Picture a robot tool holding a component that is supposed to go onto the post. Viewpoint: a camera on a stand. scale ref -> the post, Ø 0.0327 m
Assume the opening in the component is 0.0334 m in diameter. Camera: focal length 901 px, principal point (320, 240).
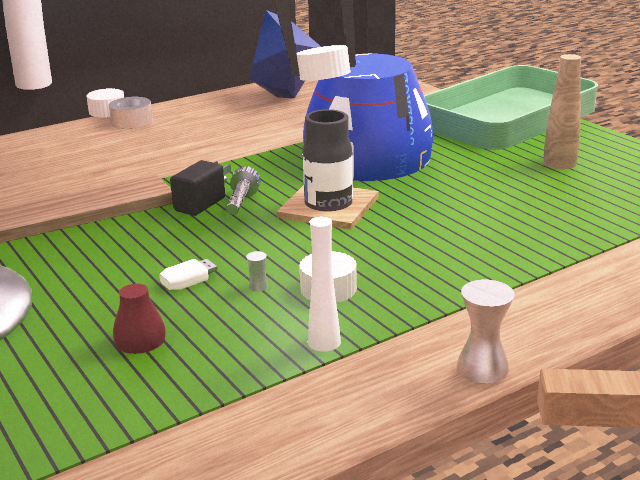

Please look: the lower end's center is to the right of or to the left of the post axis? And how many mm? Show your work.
Lower end at (325, 75), post at (326, 116)
Gap along the axis ≈ 32.0 mm
Pushed straight on, it lands at (326, 116)
Its miss has a component of 0.4 px to the left
Scale that way ≈ 1.33 px/mm
Offset = 0.4 / 1.33 = 0.3 mm
So: 0.3 mm left

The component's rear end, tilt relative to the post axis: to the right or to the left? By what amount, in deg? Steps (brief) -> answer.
Lower end at (325, 75)
10 mm back along its center line: (323, 61)
If it were straight, that would be at (324, 62)
The difference has a component of 1.6 px to the left
At about 1.37 px/mm, that's 1.6 / 1.37 = 1.2 mm
Its rear end leans asin(1.2 / 10) = 7° that way, so its lower end points to the right
So: 7° left

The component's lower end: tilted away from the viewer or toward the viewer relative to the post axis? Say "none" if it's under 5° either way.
toward

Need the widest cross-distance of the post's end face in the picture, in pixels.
42

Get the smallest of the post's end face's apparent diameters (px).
14

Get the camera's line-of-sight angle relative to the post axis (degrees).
71

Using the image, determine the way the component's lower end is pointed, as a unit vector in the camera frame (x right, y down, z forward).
[0.14, 0.94, 0.32]
